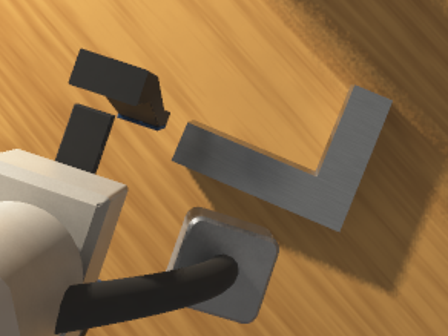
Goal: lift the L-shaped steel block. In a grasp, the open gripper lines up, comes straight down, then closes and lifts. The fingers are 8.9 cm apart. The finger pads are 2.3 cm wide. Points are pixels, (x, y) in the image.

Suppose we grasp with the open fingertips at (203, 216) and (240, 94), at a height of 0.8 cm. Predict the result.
It swings in the fingers, since they grip too far from its center of mass.
